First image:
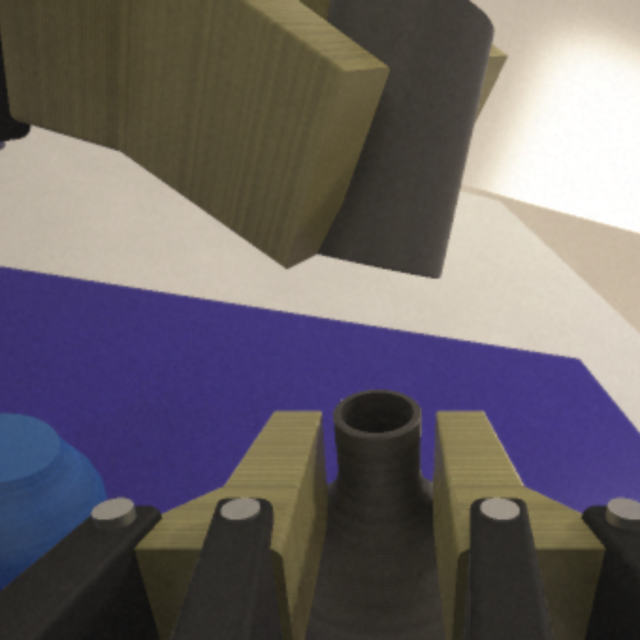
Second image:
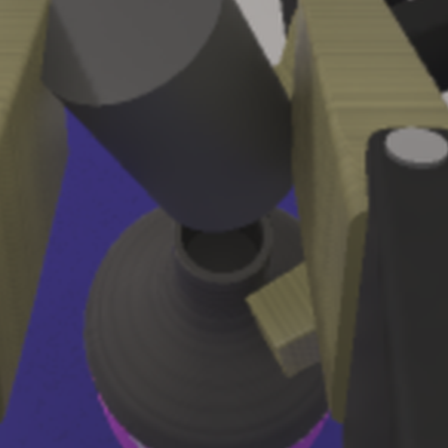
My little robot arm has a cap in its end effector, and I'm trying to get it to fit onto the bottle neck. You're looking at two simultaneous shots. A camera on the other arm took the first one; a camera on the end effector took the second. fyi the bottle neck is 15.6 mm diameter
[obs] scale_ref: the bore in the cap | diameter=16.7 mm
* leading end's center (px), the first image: [370, 264]
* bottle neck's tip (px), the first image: [377, 411]
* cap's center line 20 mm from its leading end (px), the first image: [397, 109]
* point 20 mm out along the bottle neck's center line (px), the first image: [373, 302]
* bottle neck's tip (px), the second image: [222, 233]
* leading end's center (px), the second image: [227, 155]
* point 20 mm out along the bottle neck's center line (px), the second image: [225, 173]
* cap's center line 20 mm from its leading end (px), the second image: [164, 70]
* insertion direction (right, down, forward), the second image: [-0.01, 0.55, 0.84]
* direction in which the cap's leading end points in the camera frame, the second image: [0.35, 0.54, 0.77]
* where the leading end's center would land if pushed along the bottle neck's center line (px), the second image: [223, 235]
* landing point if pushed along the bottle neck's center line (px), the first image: [375, 411]
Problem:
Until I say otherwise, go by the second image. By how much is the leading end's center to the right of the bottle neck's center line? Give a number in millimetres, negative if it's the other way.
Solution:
0
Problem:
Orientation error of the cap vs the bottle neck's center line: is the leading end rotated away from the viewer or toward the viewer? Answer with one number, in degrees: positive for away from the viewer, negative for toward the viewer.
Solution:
-1
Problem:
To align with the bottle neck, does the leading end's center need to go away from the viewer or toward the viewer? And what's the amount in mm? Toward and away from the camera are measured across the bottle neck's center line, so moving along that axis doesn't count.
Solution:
0 mm
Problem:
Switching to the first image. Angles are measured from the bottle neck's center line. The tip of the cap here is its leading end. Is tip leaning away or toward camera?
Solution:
toward
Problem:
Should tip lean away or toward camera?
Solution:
away
